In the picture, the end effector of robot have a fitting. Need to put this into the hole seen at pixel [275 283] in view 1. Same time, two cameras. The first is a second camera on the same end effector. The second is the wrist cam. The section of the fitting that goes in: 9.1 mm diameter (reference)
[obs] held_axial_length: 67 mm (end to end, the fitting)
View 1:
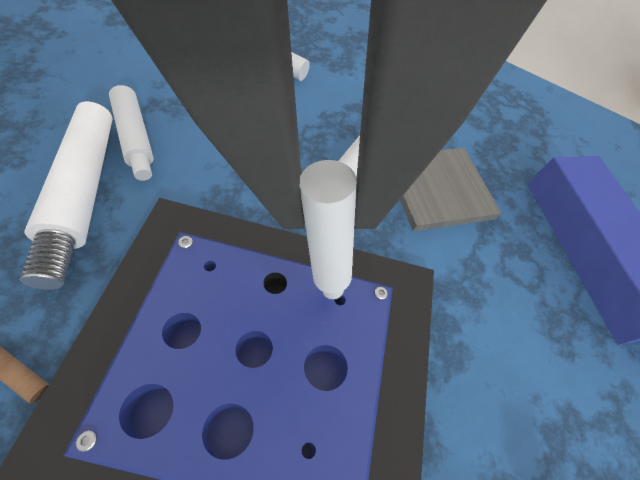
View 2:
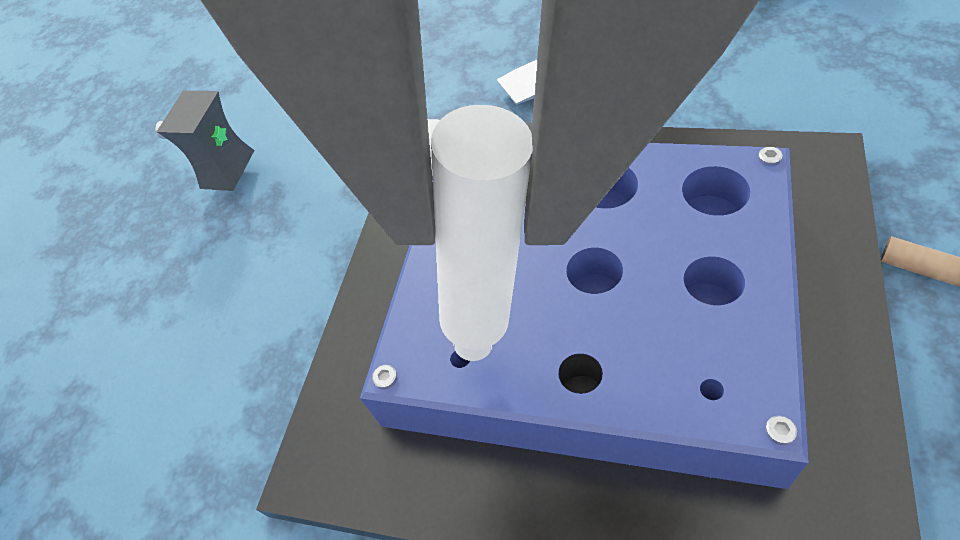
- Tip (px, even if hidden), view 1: (333, 289)
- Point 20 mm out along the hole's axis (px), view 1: (276, 262)
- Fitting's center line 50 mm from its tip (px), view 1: (329, 219)
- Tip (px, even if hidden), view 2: (473, 343)
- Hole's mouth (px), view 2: (580, 373)
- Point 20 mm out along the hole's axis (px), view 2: (577, 332)
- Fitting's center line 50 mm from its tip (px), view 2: (479, 211)
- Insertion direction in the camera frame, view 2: [0.15, 0.56, 0.81]
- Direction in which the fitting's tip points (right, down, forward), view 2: [-0.03, 0.54, 0.84]
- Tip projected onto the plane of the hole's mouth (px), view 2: (478, 360)
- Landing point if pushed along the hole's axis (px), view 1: (329, 297)
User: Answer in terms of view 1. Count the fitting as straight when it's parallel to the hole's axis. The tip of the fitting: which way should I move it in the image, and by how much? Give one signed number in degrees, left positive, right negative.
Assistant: 10.7°
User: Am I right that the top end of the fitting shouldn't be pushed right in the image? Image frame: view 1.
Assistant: No
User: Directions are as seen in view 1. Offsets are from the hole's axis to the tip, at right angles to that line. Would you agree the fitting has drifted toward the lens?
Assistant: Yes
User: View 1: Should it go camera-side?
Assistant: No.
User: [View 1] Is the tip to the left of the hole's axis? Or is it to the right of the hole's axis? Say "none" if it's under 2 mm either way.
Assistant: Right
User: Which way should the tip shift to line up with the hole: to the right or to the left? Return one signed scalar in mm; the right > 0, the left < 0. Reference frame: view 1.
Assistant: -24.6
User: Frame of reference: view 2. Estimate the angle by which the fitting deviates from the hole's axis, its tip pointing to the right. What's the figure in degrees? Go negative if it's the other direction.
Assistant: -10.1
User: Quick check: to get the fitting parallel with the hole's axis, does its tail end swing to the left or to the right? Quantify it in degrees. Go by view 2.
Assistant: Left, 10.1 degrees
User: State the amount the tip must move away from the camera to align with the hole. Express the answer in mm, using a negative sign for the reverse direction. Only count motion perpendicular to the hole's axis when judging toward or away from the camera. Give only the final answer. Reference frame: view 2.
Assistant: -8.6
